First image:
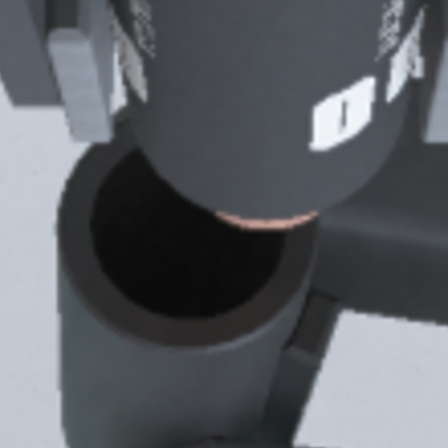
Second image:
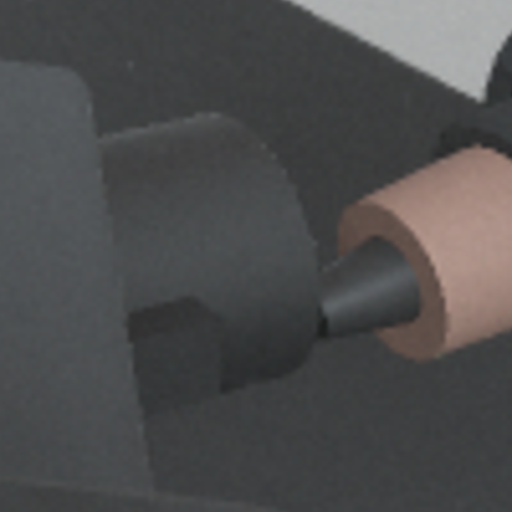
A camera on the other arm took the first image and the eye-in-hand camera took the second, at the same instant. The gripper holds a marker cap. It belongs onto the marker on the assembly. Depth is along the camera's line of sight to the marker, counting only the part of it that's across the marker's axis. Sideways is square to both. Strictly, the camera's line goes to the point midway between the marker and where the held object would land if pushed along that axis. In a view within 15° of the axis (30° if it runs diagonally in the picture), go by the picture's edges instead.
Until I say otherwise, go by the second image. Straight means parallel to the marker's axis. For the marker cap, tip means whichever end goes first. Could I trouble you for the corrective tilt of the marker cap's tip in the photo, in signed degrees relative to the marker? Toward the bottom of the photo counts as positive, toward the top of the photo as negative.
-5.9°

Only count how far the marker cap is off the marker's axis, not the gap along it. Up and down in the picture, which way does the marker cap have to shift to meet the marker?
Down

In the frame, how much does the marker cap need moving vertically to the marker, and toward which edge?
5.1 mm, toward the bottom edge
